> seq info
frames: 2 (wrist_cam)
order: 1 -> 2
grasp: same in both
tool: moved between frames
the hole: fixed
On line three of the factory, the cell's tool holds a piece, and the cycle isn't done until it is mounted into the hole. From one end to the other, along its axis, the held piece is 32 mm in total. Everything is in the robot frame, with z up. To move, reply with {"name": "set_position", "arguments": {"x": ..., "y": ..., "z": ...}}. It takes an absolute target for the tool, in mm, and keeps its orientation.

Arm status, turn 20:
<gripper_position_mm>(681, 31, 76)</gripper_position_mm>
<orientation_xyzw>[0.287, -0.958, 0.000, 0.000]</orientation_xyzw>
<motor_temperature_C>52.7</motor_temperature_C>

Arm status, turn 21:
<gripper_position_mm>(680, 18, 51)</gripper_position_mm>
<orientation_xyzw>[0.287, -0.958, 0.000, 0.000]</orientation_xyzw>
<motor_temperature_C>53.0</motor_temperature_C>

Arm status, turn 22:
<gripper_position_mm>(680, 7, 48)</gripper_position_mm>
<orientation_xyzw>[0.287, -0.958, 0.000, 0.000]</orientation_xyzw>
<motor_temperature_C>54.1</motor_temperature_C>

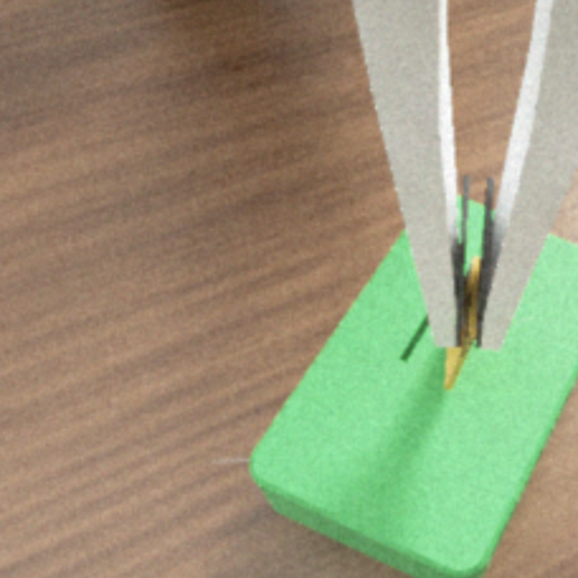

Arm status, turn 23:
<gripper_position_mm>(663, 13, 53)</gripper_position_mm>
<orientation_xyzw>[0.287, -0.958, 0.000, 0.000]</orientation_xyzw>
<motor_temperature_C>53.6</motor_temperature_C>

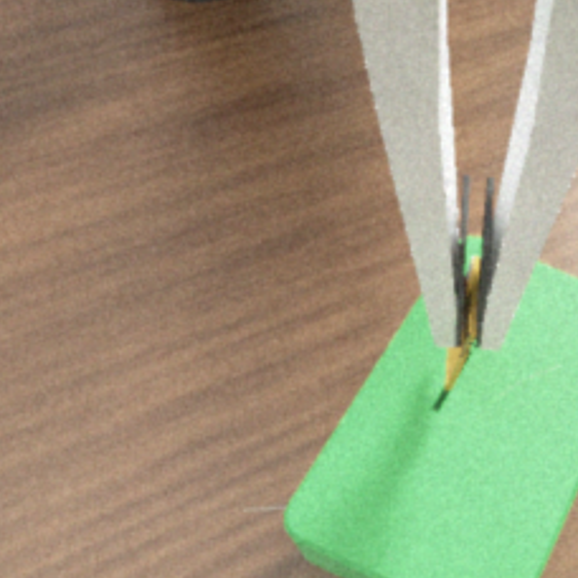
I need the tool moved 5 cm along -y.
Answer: {"name": "set_position", "arguments": {"x": 663, "y": -37, "z": 53}}
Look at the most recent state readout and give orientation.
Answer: [0.287, -0.958, 0.000, 0.000]
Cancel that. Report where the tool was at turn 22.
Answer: (680, 7, 48)
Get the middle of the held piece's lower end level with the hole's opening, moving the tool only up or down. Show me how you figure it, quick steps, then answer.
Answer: Now at (663, 13, 53)
Move by (0, 0, -7)
x: 663 + 0 = 663
y: 13 + 0 = 13
z: 53 - 7 = 46
Answer: {"name": "set_position", "arguments": {"x": 663, "y": 13, "z": 46}}
